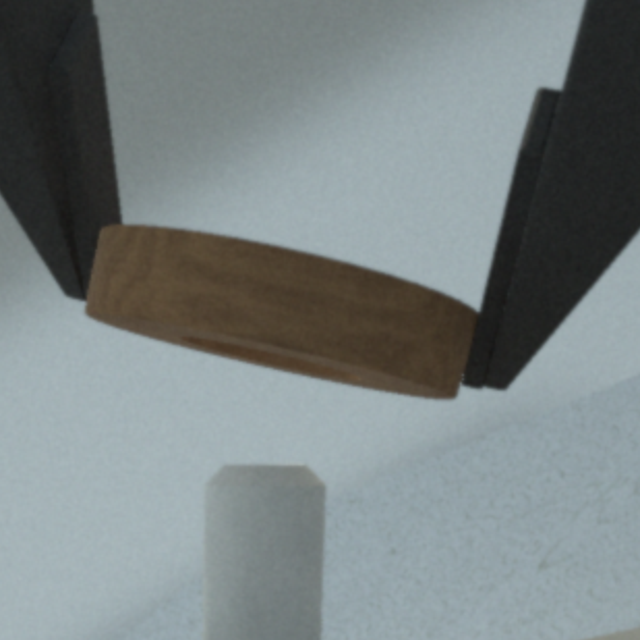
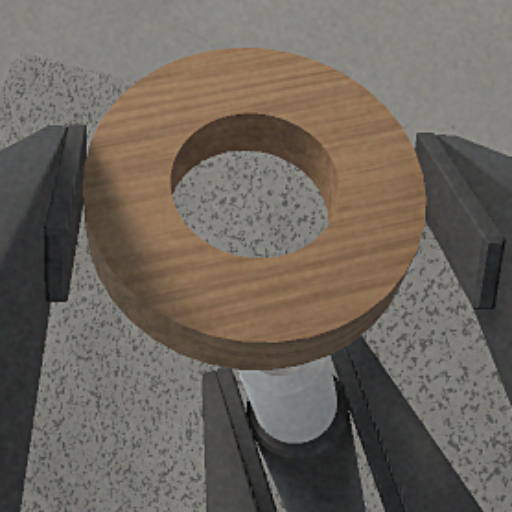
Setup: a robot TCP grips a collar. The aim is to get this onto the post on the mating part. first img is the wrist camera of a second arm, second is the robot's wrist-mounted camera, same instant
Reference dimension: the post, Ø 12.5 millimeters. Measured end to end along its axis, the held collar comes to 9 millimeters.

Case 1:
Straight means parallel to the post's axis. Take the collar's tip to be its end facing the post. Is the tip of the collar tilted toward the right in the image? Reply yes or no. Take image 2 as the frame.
no
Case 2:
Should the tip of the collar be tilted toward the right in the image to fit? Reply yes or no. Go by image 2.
yes
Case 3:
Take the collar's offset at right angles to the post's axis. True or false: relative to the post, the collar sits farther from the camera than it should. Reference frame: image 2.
True
